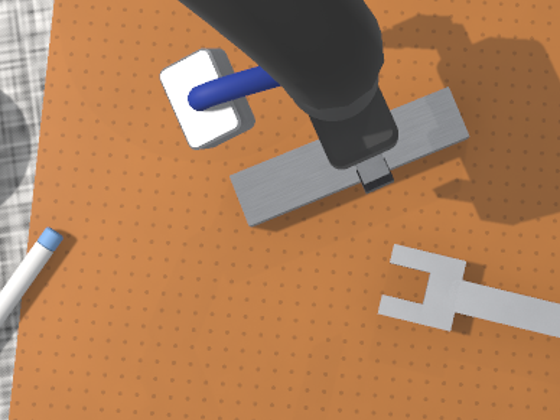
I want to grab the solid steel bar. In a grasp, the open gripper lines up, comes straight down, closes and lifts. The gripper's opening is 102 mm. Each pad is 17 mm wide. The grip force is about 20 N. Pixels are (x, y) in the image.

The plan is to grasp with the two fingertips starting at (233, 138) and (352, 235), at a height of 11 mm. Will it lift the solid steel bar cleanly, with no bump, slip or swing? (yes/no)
no
